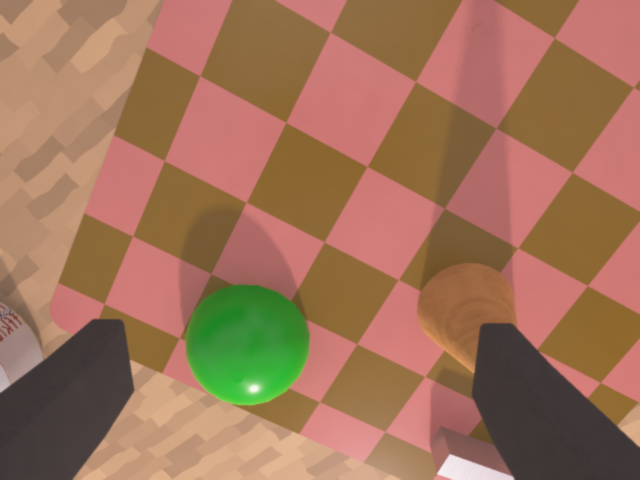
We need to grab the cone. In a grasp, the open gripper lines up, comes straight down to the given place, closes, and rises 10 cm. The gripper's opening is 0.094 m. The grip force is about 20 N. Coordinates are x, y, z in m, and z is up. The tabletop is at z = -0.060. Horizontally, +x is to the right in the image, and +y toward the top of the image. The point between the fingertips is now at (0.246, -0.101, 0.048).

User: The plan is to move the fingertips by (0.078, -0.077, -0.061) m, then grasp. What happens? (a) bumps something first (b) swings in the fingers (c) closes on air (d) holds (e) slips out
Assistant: c

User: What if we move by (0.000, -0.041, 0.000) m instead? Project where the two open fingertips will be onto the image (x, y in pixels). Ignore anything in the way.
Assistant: (147, 473) and (460, 479)

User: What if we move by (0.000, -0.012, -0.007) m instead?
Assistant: (143, 379) and (462, 383)

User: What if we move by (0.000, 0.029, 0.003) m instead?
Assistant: (108, 263) and (492, 266)
